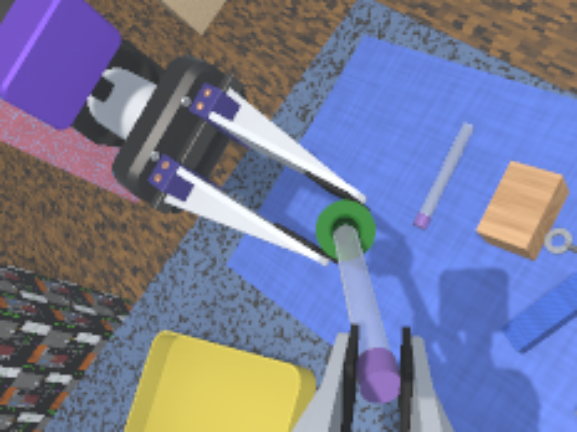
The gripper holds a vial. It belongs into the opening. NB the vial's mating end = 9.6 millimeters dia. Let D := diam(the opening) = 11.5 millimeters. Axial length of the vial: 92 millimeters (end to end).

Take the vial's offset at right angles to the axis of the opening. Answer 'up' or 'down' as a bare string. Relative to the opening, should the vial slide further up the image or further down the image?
up
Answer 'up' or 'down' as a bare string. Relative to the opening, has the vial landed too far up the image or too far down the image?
down
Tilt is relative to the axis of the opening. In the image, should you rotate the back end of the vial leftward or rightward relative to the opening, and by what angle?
Leftward, 5°
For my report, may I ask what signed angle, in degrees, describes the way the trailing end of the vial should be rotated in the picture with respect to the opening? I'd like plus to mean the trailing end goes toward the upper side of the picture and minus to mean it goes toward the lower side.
+27°
